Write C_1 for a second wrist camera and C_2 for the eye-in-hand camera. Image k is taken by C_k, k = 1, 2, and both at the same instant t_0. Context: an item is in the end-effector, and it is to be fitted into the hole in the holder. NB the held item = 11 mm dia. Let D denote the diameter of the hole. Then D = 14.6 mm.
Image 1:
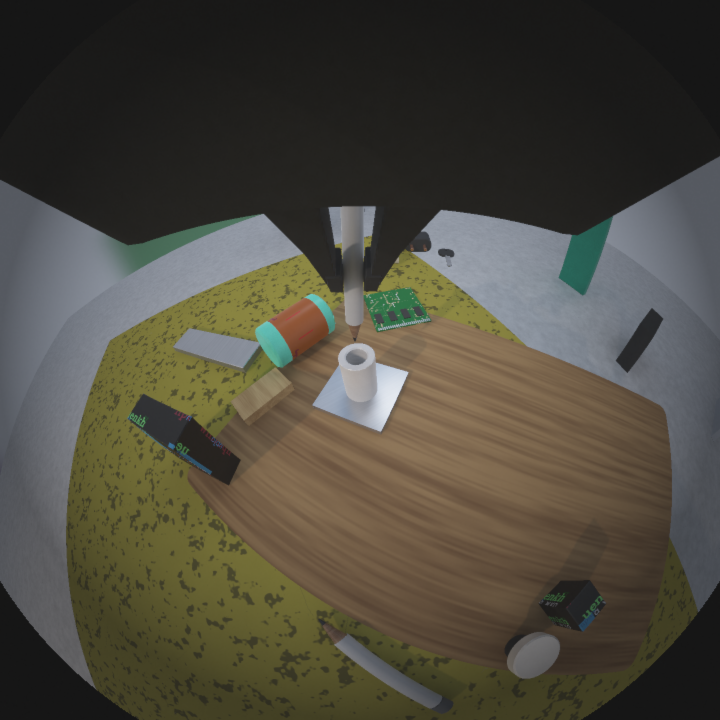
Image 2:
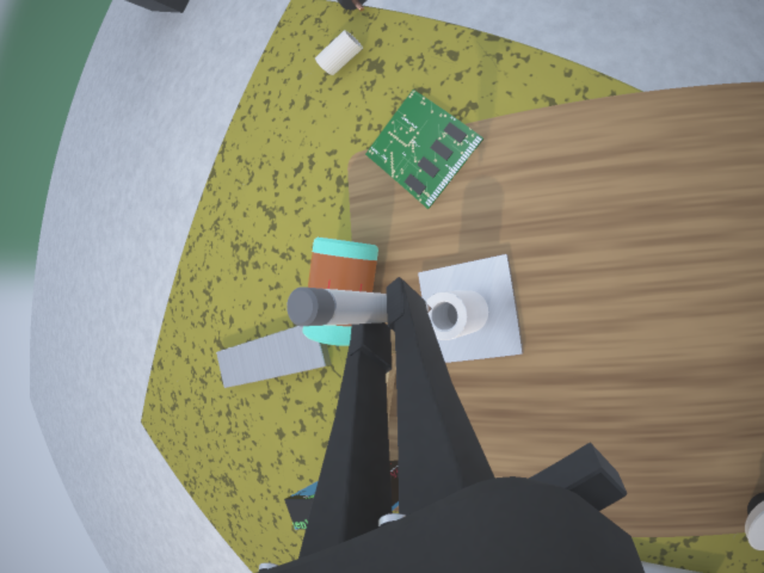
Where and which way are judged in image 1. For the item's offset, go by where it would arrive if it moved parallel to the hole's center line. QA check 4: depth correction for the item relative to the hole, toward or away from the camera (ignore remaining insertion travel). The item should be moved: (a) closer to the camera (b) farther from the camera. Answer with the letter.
a
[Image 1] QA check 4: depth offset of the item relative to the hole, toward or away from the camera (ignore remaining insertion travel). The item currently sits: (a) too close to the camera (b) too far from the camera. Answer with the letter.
b
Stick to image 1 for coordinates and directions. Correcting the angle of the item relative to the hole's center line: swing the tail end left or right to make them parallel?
Left
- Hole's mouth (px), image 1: (356, 356)
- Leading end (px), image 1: (354, 341)
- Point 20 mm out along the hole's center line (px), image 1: (352, 334)
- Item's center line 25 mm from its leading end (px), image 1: (354, 310)
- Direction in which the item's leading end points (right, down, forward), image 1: [0.00, 0.67, 0.74]
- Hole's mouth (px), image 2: (443, 316)
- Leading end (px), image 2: (430, 308)
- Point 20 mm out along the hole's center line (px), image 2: (426, 319)
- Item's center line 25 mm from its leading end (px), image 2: (410, 308)
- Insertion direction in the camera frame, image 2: [0.52, -0.01, 0.85]
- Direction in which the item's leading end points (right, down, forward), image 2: [0.46, 0.04, 0.89]
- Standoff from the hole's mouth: 9 mm
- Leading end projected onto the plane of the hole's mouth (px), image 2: (438, 307)
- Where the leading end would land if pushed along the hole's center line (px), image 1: (356, 350)
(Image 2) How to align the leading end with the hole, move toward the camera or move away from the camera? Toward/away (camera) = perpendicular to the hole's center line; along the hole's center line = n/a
Toward
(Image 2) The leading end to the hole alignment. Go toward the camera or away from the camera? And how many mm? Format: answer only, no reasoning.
2 mm toward
